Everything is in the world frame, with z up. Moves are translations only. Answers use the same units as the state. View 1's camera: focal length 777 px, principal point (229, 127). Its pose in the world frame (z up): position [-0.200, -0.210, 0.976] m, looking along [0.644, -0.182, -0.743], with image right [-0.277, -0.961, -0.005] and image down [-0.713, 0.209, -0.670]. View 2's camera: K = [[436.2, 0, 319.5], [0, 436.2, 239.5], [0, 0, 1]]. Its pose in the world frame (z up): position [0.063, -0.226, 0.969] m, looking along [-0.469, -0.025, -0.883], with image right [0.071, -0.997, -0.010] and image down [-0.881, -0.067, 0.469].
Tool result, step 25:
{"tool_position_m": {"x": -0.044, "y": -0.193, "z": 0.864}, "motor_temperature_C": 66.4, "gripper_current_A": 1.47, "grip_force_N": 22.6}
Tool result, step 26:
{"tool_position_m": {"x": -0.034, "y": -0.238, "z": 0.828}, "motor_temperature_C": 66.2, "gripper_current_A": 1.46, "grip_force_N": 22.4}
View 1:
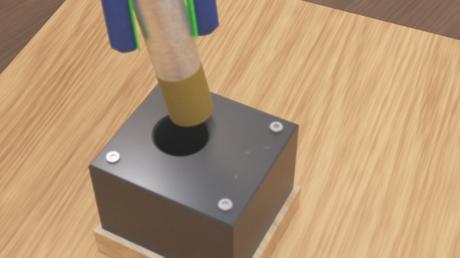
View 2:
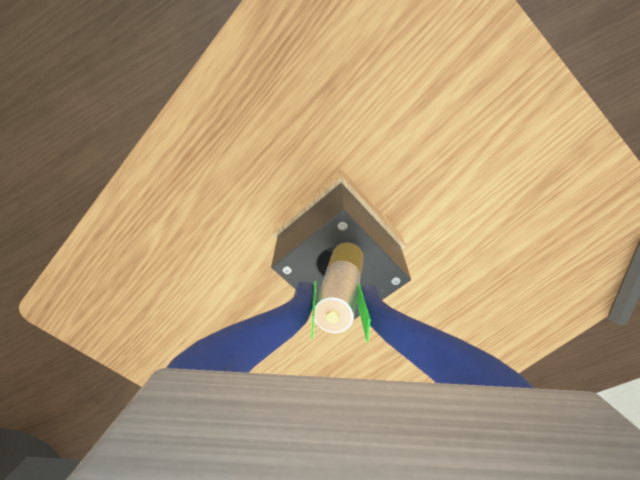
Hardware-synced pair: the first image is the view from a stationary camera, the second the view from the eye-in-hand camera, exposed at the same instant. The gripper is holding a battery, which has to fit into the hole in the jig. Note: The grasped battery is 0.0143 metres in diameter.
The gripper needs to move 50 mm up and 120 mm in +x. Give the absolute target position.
{"x": 0.086, "y": -0.238, "z": 0.878}

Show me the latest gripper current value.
1.46 A
